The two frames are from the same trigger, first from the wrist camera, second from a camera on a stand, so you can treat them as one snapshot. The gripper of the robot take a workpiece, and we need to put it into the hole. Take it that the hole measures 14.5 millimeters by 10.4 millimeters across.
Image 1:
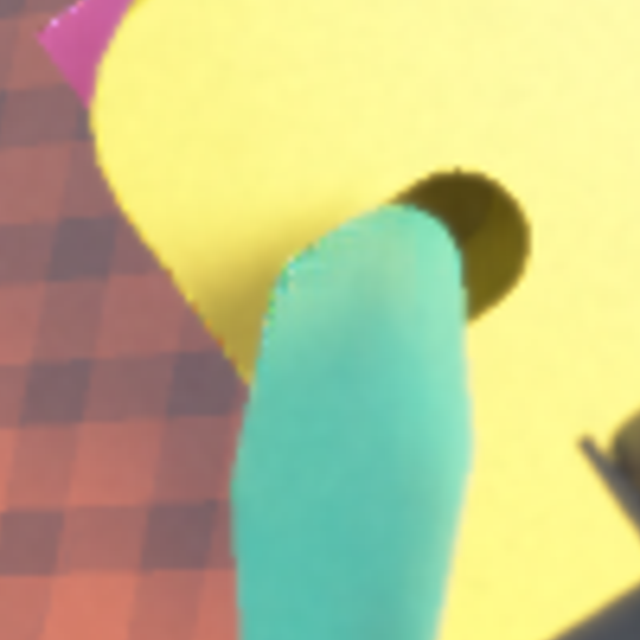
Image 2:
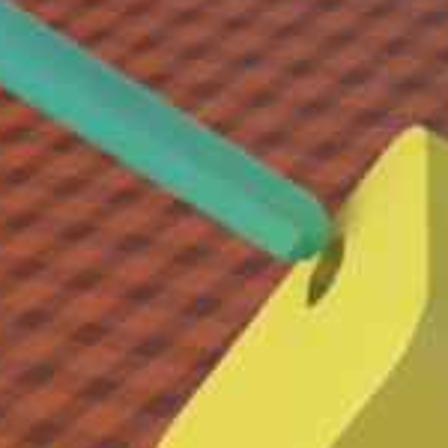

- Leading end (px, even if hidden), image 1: (365, 281)
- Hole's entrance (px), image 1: (429, 262)
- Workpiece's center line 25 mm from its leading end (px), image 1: (360, 350)
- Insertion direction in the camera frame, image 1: [0.08, -0.24, 0.97]
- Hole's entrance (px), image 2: (325, 271)
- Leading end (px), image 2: (319, 241)
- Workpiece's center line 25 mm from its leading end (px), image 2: (180, 154)
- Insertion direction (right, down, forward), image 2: [0.79, 0.49, 0.37]
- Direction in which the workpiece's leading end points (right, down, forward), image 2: [0.79, 0.52, 0.33]
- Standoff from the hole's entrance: 2.5 mm
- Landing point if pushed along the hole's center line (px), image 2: (332, 249)
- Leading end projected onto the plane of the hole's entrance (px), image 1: (364, 276)
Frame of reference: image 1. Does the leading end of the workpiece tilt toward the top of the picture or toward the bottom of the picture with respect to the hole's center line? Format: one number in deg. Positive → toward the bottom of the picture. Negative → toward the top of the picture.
-2
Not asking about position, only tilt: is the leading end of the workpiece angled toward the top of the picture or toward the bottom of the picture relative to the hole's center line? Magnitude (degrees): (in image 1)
Up, 2°
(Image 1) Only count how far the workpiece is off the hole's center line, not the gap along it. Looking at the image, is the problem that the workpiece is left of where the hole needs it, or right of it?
It's left of it.
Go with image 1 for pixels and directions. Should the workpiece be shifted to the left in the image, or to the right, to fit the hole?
It should be shifted to the right.
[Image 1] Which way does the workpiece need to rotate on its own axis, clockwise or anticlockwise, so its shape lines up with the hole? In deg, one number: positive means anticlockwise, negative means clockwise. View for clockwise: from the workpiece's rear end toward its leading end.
0
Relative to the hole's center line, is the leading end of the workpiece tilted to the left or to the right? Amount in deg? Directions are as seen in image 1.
Right, 3°
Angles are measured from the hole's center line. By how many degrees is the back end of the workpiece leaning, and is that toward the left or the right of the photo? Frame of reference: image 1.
3°, toward the left.
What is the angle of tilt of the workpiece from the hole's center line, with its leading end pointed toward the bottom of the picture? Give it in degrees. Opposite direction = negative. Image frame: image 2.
1
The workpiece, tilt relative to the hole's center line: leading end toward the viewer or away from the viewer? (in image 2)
Toward
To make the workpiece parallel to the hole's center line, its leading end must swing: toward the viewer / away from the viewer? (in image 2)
Away
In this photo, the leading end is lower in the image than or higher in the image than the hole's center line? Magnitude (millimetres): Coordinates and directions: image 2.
Higher, 3.4 mm
